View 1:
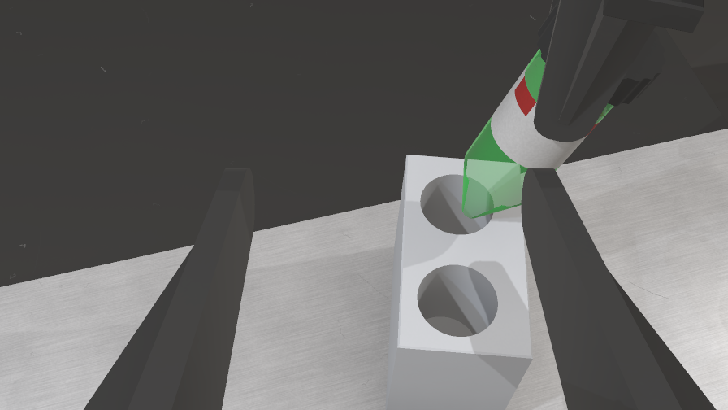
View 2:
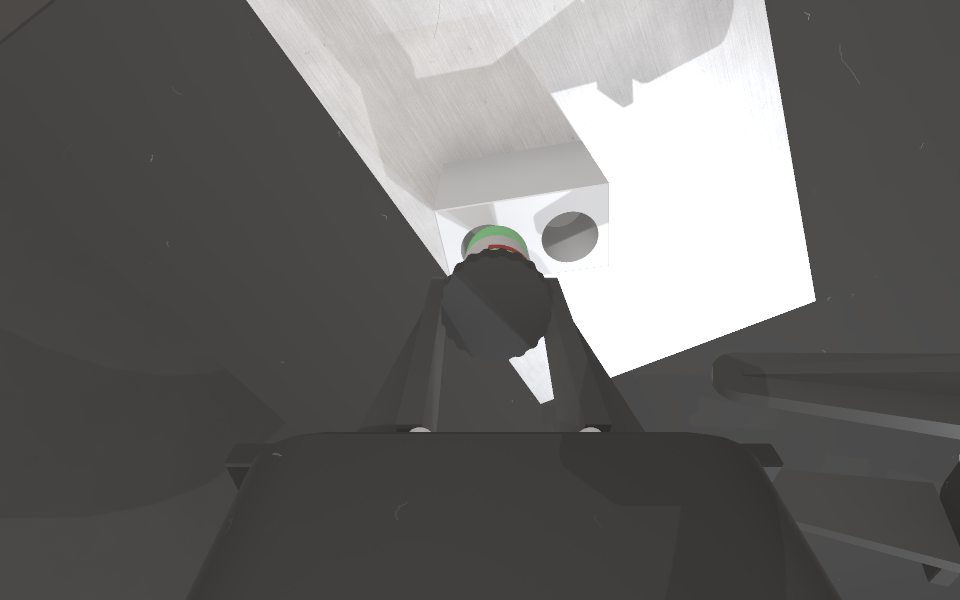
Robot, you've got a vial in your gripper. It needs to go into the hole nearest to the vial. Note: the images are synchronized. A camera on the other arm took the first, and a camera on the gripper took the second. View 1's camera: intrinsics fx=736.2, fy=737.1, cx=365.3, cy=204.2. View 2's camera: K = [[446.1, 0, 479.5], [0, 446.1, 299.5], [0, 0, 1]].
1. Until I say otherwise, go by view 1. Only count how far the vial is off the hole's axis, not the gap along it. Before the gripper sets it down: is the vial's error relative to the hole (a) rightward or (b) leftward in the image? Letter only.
a
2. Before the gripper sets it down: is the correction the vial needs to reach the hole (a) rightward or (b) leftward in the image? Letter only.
b
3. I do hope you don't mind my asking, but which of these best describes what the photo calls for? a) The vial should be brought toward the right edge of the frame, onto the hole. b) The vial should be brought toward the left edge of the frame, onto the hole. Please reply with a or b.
b
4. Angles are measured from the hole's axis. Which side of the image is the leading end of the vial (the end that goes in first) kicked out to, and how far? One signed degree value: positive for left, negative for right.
15°
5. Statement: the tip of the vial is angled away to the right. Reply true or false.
false
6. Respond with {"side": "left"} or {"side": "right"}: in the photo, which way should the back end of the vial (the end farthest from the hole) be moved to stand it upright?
{"side": "left"}
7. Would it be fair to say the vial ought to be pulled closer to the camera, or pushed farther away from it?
pushed
